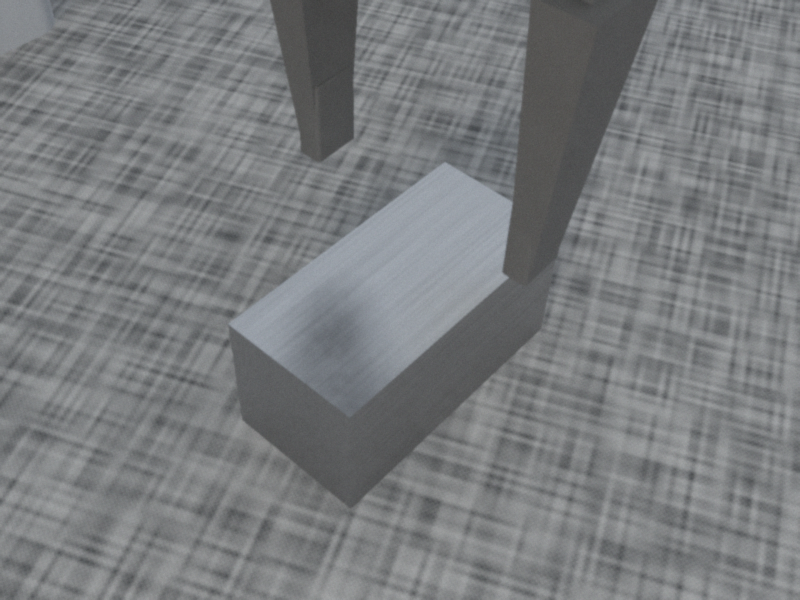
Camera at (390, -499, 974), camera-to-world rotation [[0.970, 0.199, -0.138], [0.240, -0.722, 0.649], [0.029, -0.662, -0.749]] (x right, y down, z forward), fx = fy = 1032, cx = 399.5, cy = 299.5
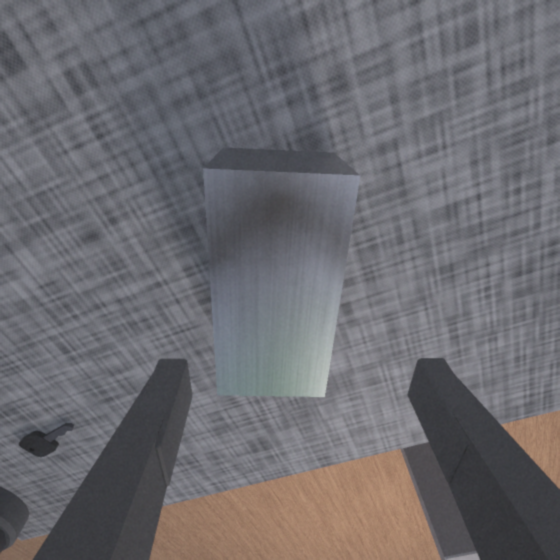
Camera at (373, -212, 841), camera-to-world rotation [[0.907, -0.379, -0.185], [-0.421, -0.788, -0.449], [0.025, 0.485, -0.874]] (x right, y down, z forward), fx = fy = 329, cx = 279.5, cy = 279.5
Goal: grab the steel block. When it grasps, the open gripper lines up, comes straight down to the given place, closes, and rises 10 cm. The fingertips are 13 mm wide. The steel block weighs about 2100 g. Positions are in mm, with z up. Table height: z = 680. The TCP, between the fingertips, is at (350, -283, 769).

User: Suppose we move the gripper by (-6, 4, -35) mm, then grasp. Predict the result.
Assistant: The fingers miss it, and close on air.
